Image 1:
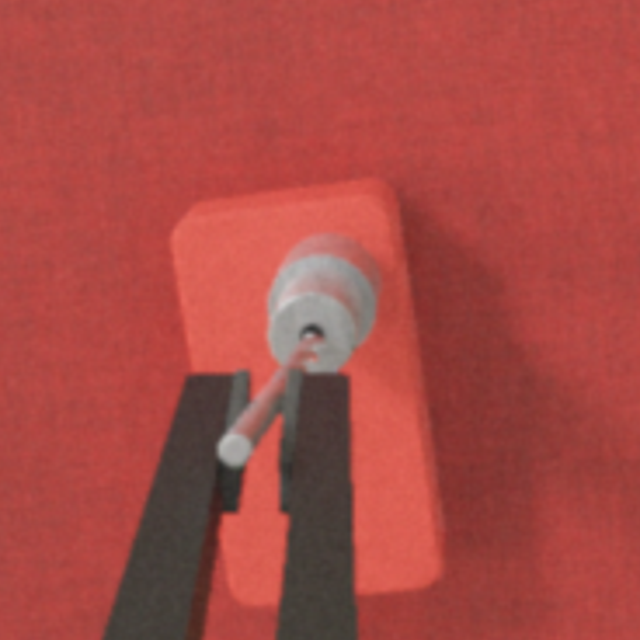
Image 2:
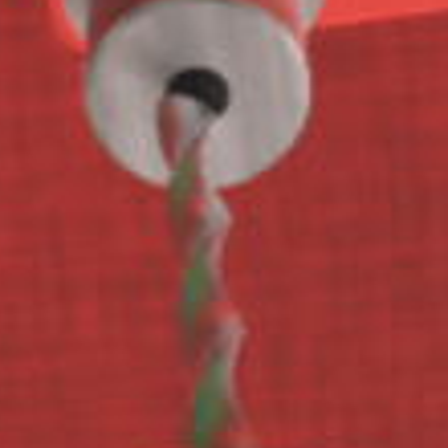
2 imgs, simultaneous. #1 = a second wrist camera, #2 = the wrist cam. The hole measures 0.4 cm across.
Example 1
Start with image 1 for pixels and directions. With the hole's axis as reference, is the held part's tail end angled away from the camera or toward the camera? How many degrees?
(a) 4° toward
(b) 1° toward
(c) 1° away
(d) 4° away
a
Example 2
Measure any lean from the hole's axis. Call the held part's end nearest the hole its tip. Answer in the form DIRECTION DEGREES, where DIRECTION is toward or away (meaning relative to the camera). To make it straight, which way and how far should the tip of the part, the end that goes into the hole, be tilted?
toward 4
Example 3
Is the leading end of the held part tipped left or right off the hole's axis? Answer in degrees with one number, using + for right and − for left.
4
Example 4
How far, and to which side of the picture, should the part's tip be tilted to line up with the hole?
4° to the left
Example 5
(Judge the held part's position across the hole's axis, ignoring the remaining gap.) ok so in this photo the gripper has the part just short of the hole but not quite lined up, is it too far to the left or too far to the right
too far to the right
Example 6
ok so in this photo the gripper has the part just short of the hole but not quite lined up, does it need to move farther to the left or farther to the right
farther to the left
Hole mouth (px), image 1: [312, 336]
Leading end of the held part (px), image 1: [315, 341]
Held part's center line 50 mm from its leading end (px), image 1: [253, 426]
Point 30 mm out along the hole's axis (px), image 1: [289, 402]
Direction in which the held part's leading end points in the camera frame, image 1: [0.09, -0.08, 0.99]
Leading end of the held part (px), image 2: [185, 109]
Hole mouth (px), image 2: [197, 96]
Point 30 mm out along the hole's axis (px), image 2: [208, 405]
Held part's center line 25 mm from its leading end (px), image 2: [217, 398]
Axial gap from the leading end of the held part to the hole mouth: 2 mm
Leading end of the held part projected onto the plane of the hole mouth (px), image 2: [184, 94]
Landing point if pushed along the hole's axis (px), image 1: [316, 337]
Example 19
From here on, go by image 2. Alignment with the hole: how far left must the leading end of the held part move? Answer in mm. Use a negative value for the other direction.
-1
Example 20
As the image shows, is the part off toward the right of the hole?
No
